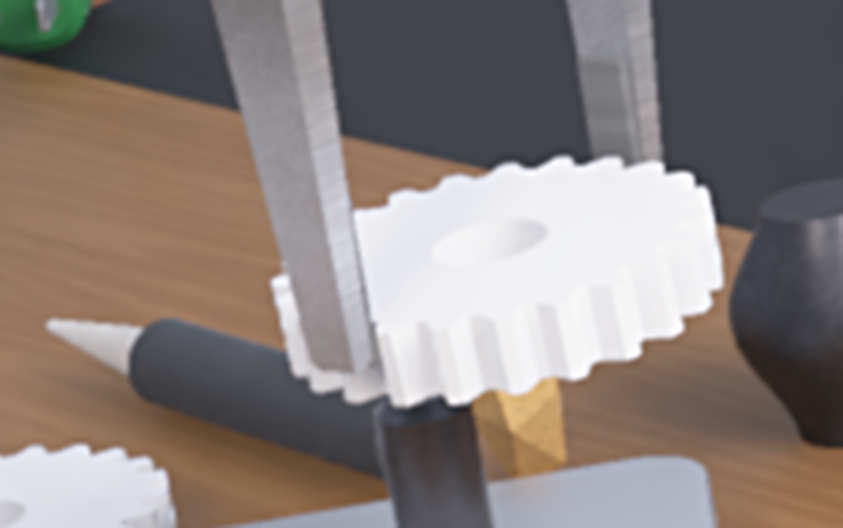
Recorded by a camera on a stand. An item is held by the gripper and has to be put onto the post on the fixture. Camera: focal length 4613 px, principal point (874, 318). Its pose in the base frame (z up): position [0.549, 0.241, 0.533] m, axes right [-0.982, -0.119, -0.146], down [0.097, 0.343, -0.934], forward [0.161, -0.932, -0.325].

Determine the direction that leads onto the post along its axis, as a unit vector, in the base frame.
[0.00, 0.00, -1.00]
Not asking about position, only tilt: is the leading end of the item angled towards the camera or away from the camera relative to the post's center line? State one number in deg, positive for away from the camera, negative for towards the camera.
2
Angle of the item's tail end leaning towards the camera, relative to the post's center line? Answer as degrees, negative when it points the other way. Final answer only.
2
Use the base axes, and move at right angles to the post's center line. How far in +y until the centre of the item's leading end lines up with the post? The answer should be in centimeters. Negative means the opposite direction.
-0.91
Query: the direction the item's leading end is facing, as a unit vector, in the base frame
[-0.02, -0.05, -1.00]
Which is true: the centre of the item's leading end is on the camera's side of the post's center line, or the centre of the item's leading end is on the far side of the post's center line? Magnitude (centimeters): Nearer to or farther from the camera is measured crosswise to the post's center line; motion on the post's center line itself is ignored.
1.31 cm to the camera's side
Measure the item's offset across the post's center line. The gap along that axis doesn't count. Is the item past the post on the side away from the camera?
No
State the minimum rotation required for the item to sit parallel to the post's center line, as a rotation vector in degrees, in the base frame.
[3, -1, 0]
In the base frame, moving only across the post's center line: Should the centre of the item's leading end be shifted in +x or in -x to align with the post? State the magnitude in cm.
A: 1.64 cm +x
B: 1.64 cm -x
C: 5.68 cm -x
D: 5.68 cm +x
A
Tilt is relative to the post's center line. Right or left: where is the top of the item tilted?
left
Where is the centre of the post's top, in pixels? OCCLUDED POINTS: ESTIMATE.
(419, 392)
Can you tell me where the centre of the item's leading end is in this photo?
(506, 312)
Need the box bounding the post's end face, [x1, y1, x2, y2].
[385, 380, 454, 405]
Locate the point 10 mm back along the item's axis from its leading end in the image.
(491, 243)
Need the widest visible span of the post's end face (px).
70
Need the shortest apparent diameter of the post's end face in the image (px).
23
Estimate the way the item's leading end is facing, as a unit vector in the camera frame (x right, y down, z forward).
[0.17, 0.91, 0.37]
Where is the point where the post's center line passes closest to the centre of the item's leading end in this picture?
(402, 301)
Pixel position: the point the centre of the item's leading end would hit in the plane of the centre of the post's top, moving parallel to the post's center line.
(523, 405)
